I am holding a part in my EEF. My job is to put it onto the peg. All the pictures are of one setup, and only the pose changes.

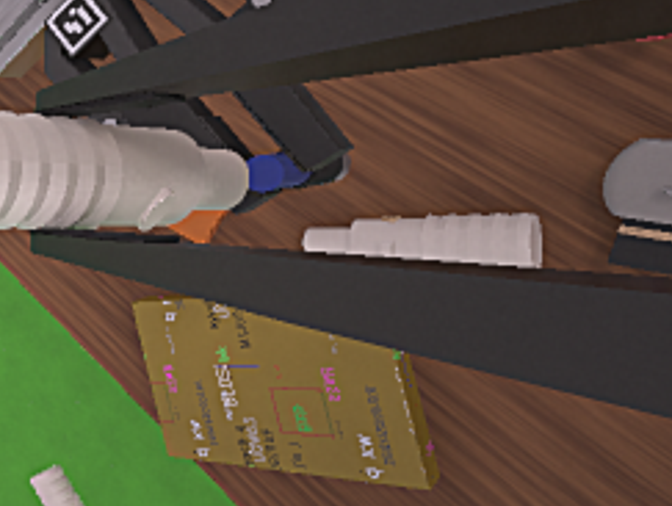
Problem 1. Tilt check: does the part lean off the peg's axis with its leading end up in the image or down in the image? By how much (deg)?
down, 8 degrees
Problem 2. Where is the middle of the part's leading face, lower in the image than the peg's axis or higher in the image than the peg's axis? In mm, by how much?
lower, 0.1 mm
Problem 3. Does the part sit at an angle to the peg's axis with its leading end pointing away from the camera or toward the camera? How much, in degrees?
toward, 17 degrees
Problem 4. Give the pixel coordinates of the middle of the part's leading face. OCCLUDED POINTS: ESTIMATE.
(220, 180)

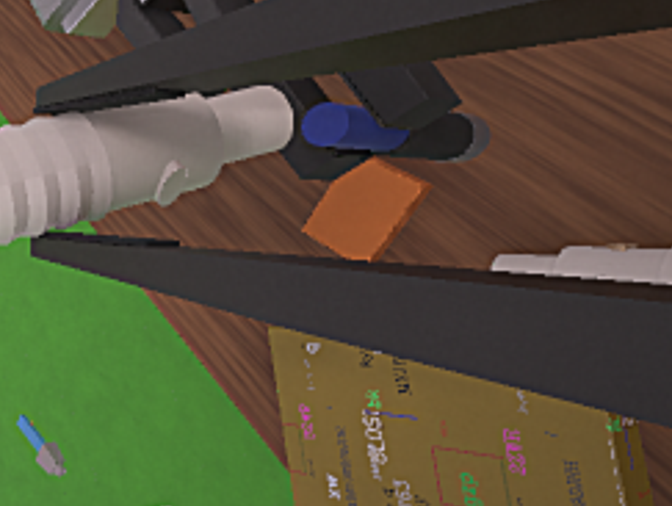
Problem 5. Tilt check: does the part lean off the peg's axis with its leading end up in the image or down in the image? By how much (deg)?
up, 19 degrees
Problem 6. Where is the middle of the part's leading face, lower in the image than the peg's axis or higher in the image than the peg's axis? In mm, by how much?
higher, 0.1 mm
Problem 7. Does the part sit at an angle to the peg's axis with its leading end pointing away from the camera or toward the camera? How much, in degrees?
toward, 15 degrees
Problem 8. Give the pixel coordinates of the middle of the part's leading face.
(267, 117)

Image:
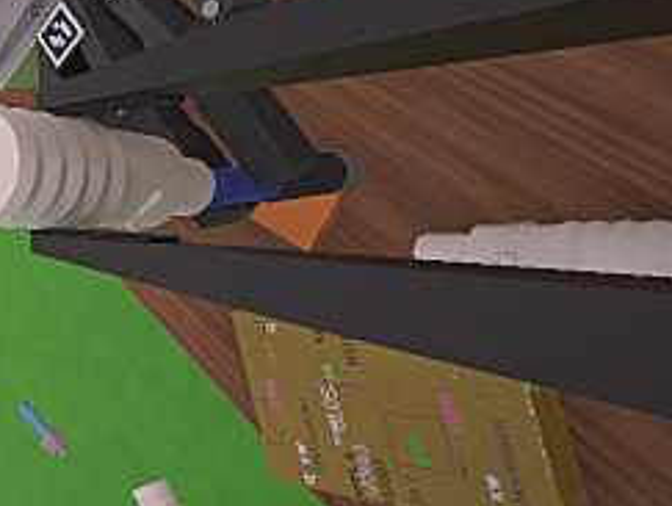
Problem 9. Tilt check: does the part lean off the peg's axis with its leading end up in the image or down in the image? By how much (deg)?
down, 8 degrees
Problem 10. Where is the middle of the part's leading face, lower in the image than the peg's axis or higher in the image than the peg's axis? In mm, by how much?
higher, 1.1 mm
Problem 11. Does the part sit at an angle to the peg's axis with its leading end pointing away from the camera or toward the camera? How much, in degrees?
away, 9 degrees
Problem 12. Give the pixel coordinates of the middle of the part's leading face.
(185, 187)

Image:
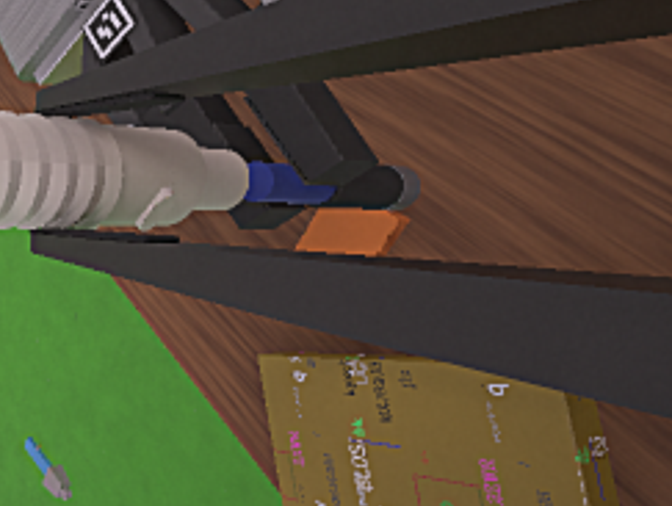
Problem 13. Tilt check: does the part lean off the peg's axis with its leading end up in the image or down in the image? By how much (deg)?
0 degrees
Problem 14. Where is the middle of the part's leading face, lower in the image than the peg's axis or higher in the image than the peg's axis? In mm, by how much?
0.0 mm
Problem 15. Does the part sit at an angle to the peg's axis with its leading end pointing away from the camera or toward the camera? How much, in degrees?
0 degrees
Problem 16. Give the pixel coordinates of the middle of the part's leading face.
(220, 180)

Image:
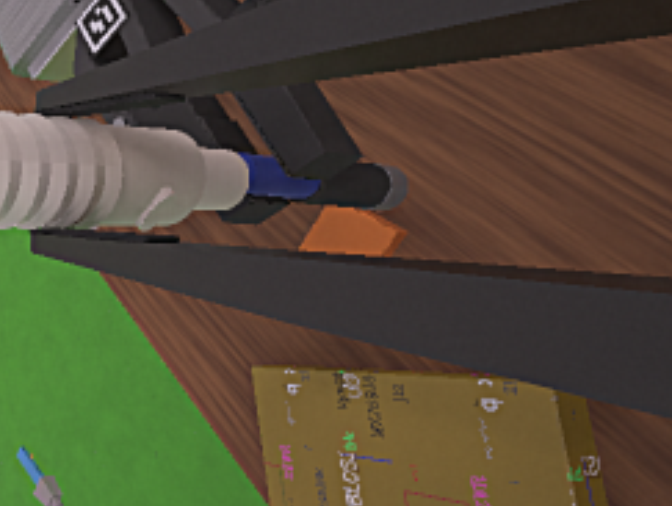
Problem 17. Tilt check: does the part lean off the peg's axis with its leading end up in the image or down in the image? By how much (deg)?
up, 2 degrees
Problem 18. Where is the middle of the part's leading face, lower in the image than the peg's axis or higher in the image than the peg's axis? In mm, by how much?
lower, 2.2 mm
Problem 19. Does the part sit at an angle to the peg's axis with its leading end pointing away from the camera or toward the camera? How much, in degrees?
away, 1 degree
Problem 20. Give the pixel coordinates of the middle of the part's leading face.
(220, 180)

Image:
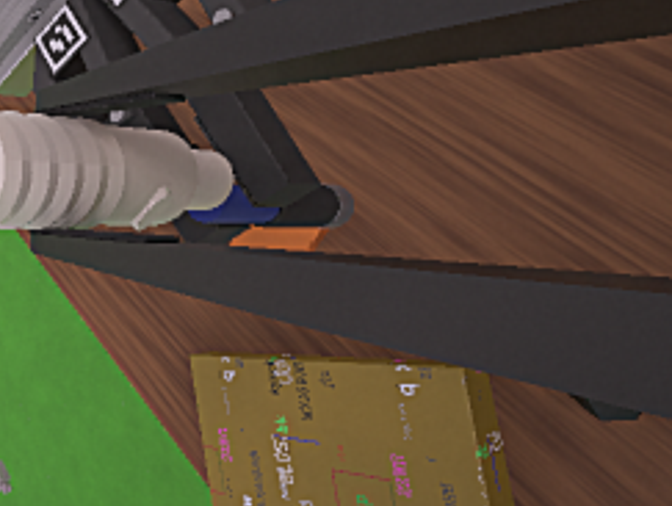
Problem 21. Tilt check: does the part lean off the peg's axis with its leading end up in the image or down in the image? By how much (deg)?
0 degrees
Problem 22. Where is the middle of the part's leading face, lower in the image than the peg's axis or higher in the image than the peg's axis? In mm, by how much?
higher, 5.5 mm
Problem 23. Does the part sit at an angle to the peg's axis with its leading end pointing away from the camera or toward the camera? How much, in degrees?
0 degrees
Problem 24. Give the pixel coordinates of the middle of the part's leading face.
(204, 180)
